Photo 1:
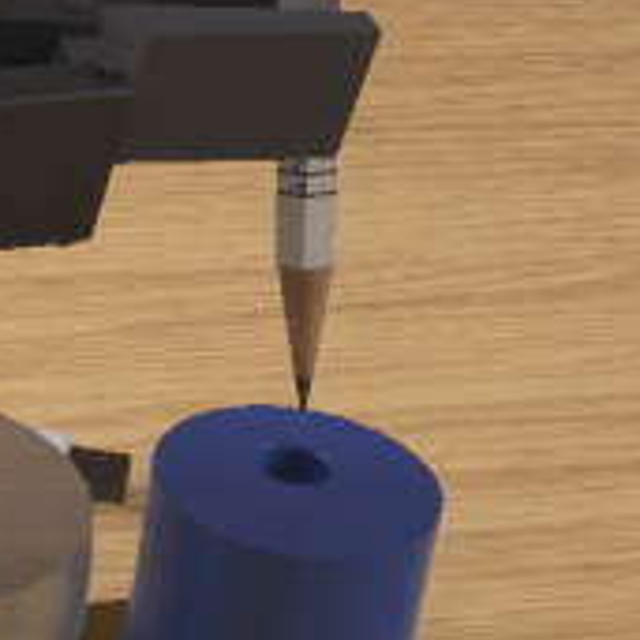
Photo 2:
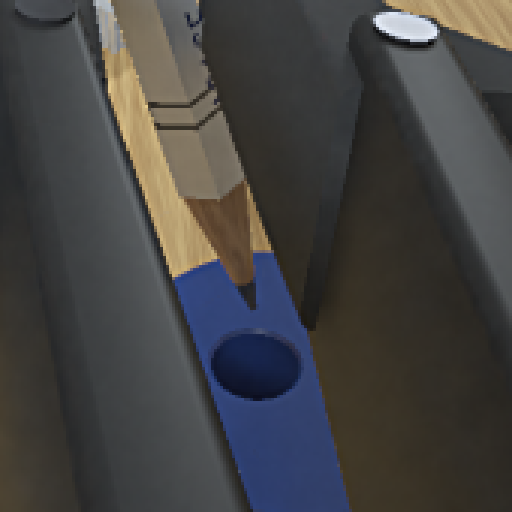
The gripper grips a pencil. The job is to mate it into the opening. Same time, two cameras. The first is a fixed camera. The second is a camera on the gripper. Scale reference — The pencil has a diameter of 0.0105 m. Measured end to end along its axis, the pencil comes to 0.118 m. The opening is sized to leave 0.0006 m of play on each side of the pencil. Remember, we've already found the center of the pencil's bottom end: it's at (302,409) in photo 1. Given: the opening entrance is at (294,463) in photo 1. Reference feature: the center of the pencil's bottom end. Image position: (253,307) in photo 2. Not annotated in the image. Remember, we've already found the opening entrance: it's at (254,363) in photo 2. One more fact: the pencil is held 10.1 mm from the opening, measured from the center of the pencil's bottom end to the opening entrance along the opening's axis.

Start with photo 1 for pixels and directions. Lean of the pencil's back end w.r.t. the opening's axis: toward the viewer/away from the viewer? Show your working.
If it were straight, the pencil would be seen about 61° from end-on
It's seen about 70° from end-on
Its back end leans 70 - 61 = 9° away from the viewer, so its leading end points toward the viewer
=> away

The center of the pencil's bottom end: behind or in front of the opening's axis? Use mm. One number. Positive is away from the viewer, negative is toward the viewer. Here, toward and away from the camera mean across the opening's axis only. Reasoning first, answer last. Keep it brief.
Photo 1: leading end at (302,409), opening at (294,463)
Photo 2: leading end at (253,307), opening at (254,363)
Let g be the gap along the axis, d the offset away from photo 1's camera, and s the offset to the right in photo 1
s ≈ -0.3 mm
In photo 1 it looks 8.6 mm out along the axis: 0.87 g + 0.5 d = 8.6
In photo 2 it looks 0.1 mm across the axis (right is positive): -0.95 d + 0.32 s = 0.1
Solving: g = 10.0 mm, d = -0.2 mm
=> -0.2

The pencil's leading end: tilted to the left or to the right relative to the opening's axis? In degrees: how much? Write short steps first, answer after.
Leading end at (302,409)
50 mm back along its center line: (308,98)
If it were straight, that would be at (356,118)
The difference has a component of 51.7 px to the left
At about 6.8 px/mm, that's 51.7 / 6.8 = 7.6 mm
Its back end leans asin(7.6 / 50) = 9° that way, so its leading end points to the right
=> right, 9°
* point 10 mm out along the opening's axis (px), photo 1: (304,409)
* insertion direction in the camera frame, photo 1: [-0.07, 0.86, 0.51]
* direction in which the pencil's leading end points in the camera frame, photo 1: [0.05, 0.94, 0.35]
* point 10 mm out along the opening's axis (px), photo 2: (251,306)
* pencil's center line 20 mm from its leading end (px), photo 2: (217,198)
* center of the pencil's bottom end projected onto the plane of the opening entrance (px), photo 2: (255,365)
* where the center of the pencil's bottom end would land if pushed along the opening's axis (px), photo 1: (292,464)
